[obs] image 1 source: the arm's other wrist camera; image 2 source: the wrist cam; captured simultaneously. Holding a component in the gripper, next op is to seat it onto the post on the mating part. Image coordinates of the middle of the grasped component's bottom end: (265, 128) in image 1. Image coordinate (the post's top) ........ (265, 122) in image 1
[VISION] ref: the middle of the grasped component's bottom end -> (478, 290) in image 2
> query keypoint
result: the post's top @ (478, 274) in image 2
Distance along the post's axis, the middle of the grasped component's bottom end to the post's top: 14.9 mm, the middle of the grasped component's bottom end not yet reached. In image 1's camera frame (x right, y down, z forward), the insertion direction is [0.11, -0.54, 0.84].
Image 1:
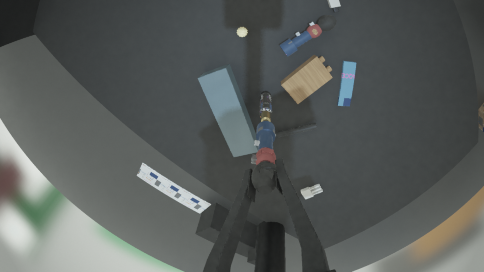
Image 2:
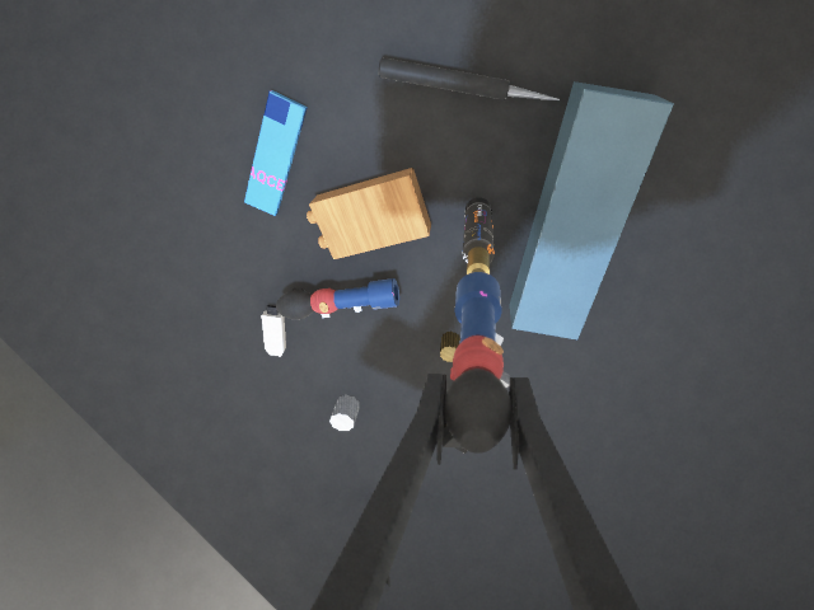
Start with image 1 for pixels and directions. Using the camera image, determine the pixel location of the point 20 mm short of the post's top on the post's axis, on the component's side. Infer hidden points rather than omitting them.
(265, 131)
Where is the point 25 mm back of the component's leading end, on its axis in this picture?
(265, 141)
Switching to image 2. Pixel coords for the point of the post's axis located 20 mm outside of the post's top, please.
(478, 296)
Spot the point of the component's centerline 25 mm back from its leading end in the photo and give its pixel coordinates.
(478, 321)
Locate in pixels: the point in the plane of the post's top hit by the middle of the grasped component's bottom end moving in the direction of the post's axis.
(478, 274)
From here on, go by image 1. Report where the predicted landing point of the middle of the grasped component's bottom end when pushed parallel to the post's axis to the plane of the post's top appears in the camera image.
(265, 122)
